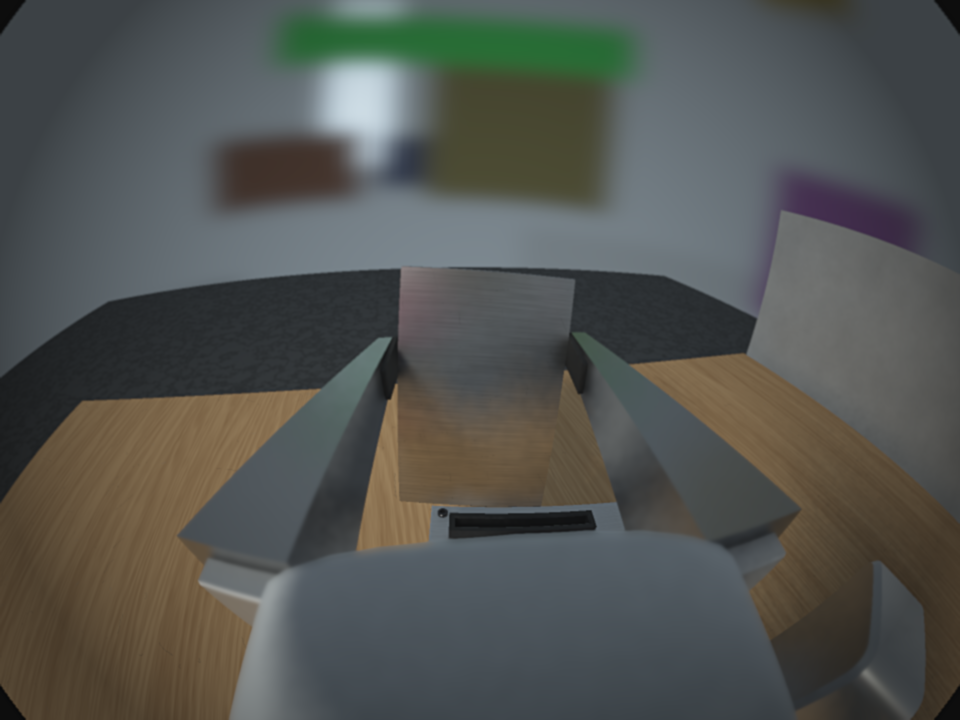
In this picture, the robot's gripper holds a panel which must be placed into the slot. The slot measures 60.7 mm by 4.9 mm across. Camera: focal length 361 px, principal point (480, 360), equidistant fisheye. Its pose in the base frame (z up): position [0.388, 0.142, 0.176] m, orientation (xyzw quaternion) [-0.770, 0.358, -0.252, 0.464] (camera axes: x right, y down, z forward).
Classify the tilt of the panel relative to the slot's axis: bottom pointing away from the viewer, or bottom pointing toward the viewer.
Toward
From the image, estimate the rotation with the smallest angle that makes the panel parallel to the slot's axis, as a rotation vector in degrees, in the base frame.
[6, -10, 0]
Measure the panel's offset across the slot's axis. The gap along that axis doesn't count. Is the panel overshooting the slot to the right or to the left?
left
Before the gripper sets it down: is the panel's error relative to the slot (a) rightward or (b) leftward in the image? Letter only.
b
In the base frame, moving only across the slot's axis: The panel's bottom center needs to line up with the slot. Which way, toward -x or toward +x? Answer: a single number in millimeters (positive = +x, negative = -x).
14.6
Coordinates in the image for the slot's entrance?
(524, 521)
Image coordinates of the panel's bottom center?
(470, 503)
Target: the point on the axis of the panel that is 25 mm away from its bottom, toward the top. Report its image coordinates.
(474, 452)
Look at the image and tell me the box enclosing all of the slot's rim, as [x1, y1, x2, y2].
[454, 514, 590, 525]
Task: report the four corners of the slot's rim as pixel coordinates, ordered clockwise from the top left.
(455, 517), (587, 514), (590, 522), (454, 525)
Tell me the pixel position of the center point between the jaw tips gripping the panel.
(482, 347)
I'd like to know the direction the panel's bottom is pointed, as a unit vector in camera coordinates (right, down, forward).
[-0.08, 0.97, 0.25]
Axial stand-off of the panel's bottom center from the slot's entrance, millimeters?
11.4 mm
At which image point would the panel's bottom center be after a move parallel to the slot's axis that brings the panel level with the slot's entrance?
(469, 520)
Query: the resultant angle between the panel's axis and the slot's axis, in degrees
12°
